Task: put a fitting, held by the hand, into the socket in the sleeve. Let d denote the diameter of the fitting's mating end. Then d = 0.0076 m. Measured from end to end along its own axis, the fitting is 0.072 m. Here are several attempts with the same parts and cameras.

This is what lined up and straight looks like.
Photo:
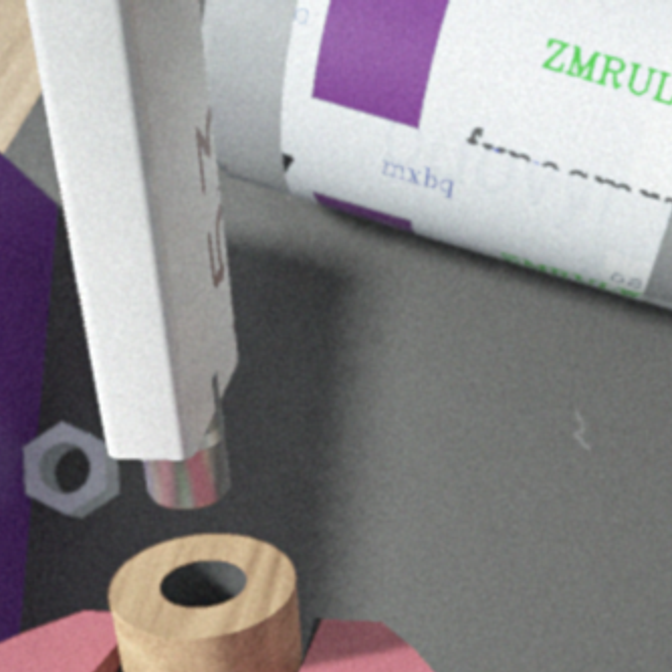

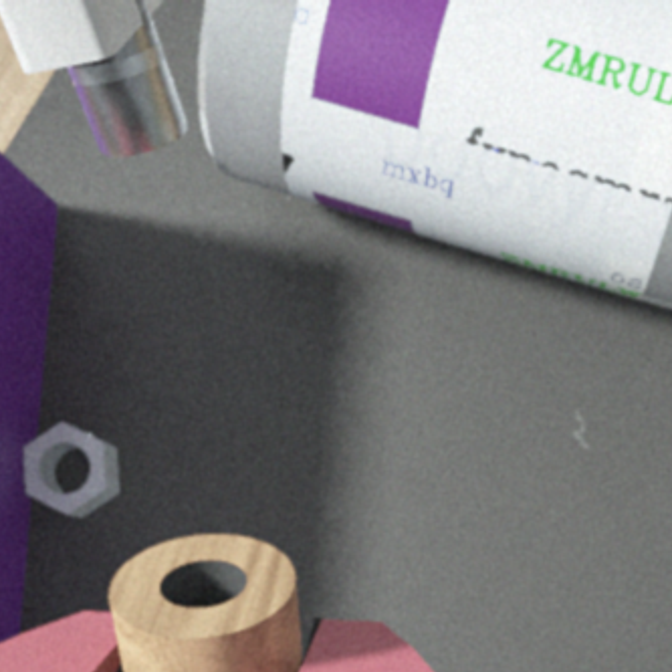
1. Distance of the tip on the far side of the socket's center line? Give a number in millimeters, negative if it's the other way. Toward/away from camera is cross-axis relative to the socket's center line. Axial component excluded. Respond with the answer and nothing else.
6

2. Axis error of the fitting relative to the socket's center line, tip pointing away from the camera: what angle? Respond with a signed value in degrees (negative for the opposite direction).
0

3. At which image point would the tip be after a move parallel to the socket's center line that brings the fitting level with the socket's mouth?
[201, 550]

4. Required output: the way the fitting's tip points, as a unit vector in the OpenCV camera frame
[0.18, 0.76, 0.63]

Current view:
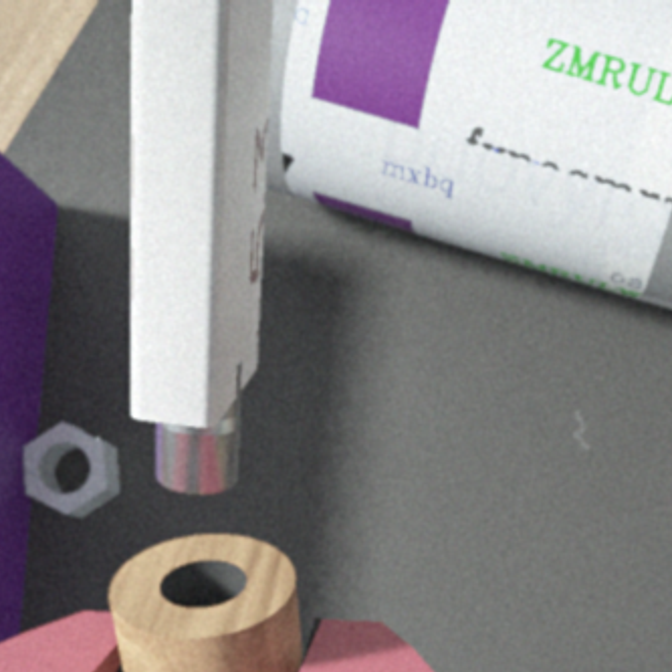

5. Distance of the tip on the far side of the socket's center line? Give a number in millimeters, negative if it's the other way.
1

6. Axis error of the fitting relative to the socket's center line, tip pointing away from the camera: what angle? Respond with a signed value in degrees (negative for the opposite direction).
-8

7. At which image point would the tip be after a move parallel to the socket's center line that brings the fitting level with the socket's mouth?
[209, 574]

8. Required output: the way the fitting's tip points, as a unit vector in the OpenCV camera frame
[-0.13, 0.89, 0.43]

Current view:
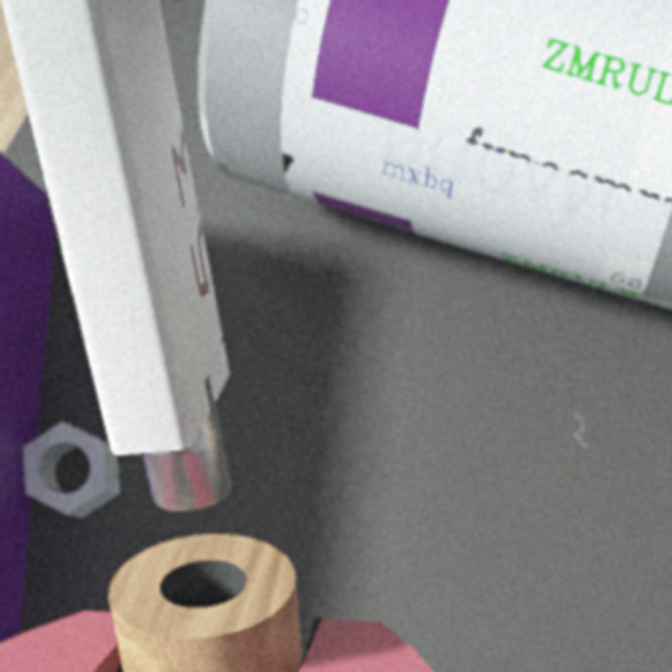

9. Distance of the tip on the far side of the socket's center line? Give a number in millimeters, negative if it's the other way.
4

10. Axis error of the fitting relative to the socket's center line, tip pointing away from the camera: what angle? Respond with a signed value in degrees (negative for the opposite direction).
-7

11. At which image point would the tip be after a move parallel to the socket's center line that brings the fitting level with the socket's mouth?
[202, 560]

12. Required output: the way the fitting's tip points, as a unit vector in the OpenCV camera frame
[0.07, 0.86, 0.50]

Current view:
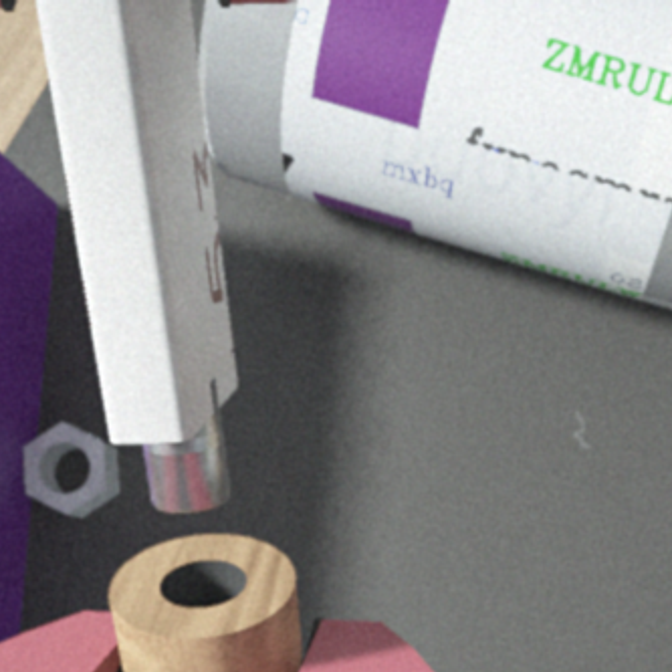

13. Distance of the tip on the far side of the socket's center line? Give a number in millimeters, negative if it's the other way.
4

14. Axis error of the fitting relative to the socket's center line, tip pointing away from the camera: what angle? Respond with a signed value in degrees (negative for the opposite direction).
-12

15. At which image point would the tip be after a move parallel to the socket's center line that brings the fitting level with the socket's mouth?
[201, 564]

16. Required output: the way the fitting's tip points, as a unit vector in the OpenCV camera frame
[0.03, 0.91, 0.41]

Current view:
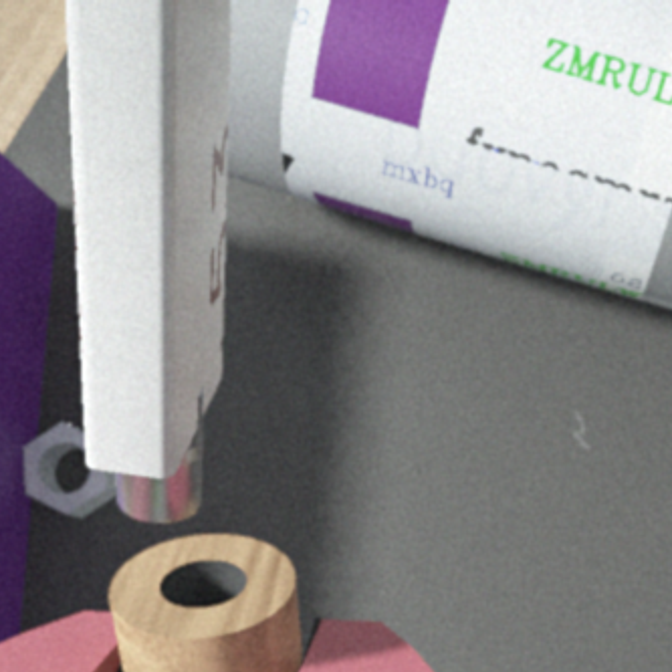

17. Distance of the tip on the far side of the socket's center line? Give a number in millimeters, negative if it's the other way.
-2

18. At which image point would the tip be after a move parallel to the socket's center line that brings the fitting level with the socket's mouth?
[175, 598]

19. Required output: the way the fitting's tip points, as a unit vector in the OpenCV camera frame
[-0.16, 0.80, 0.58]

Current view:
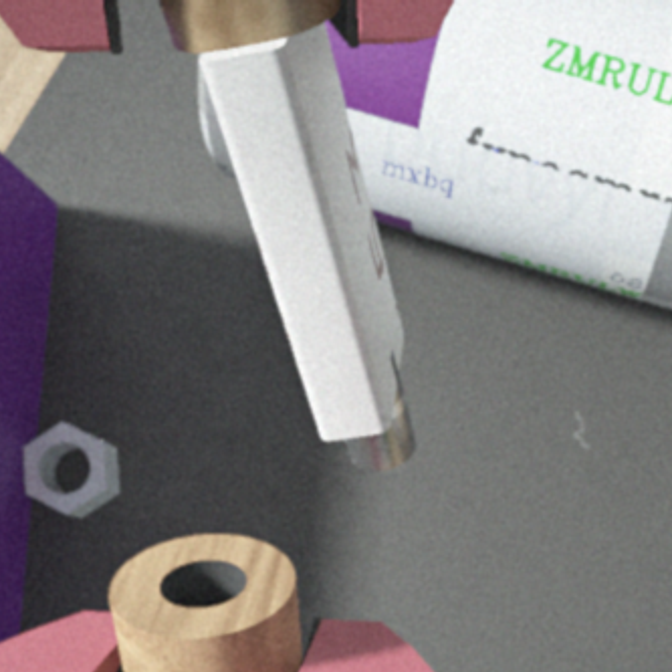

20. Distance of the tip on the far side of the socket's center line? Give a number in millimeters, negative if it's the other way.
17

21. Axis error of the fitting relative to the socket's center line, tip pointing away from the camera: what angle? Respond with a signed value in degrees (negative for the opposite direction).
3

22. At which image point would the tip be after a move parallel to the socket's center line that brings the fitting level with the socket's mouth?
[385, 486]

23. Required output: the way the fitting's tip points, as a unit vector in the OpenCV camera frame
[0.17, 0.74, 0.65]

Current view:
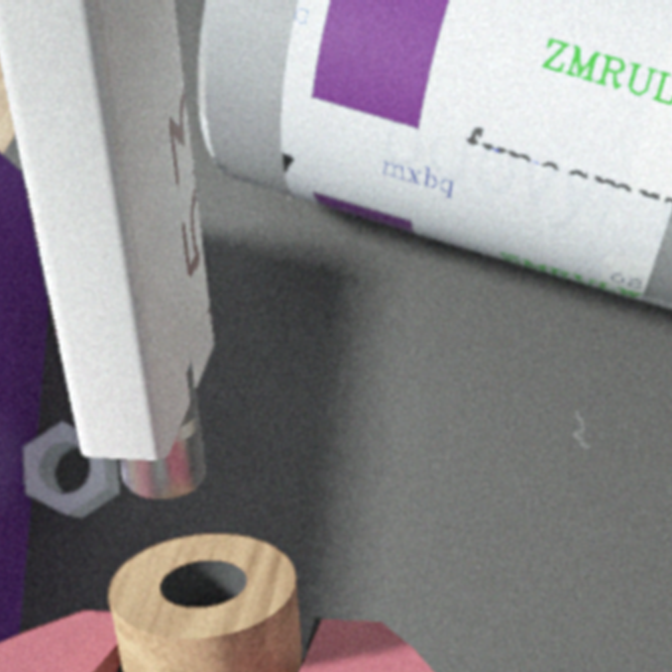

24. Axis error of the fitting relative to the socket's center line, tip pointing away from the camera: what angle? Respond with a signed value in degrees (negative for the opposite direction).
5

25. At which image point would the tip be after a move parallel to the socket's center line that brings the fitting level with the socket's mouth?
[181, 583]

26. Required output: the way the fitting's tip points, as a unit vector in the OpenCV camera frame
[-0.05, 0.76, 0.65]
